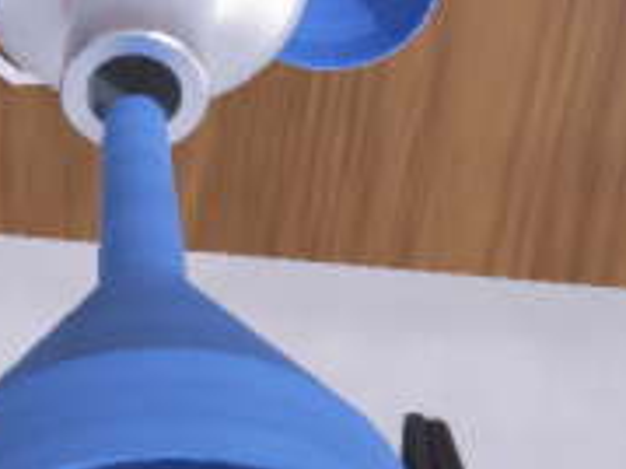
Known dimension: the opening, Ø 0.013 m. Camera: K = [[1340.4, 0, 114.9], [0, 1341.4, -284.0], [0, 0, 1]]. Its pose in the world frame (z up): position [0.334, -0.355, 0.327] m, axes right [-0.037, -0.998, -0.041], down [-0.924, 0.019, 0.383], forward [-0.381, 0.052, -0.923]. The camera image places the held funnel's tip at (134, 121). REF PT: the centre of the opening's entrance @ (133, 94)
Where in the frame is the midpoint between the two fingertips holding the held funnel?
(161, 437)
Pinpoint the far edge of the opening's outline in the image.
(132, 133)
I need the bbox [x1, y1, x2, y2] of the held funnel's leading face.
[102, 95, 165, 146]
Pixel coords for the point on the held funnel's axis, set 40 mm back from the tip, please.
(147, 371)
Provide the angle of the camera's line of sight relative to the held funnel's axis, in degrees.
39°
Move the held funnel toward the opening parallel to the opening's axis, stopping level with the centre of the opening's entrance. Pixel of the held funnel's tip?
(134, 112)
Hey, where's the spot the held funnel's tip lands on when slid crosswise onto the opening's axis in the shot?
(133, 102)
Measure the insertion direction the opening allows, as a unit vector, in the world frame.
[0.00, 0.00, -1.00]
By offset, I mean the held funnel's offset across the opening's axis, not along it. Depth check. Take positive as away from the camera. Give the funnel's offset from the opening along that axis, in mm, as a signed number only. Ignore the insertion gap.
+3.0
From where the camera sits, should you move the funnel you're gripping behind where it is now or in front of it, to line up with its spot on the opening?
In front
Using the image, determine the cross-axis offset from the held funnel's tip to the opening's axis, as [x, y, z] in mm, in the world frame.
[3.0, 0.0, 0.0]
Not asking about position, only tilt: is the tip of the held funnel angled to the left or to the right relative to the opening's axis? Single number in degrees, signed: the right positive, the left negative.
-4
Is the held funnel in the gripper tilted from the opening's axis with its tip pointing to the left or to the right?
Left
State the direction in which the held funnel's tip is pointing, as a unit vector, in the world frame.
[0.00, 0.06, -1.00]
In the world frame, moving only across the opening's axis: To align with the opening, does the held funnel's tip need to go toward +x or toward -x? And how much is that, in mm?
+x, 3.0 mm
